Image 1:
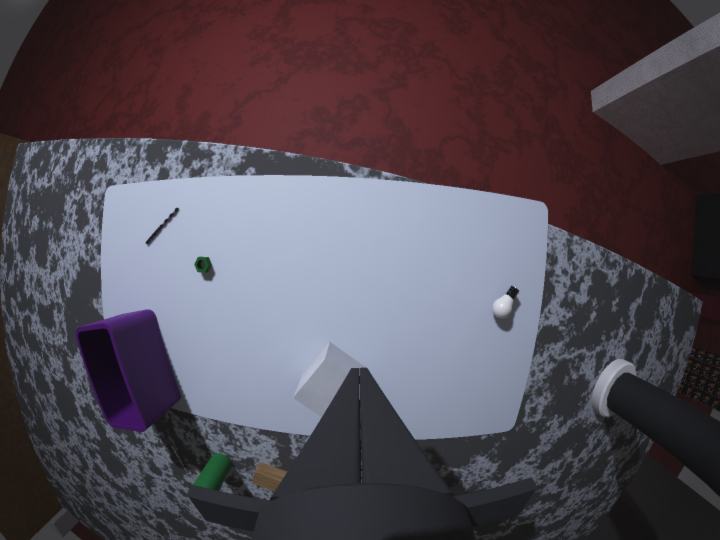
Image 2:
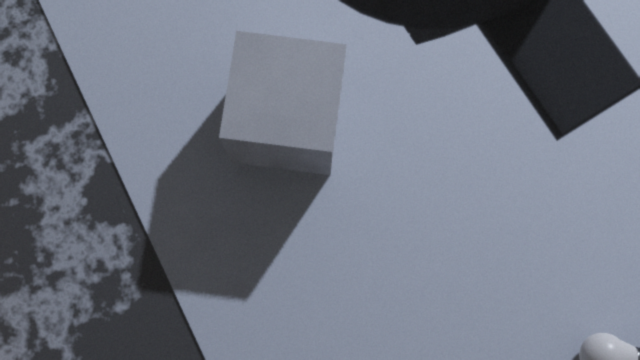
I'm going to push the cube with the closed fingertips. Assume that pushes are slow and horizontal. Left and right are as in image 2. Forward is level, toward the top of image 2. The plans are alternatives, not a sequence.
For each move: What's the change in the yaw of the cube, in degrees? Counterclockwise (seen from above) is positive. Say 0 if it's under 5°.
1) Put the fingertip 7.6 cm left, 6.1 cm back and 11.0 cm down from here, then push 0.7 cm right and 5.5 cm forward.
-42
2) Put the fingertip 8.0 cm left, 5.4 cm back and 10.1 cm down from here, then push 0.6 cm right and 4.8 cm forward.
-38
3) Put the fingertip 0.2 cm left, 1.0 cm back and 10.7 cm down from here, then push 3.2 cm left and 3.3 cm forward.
39
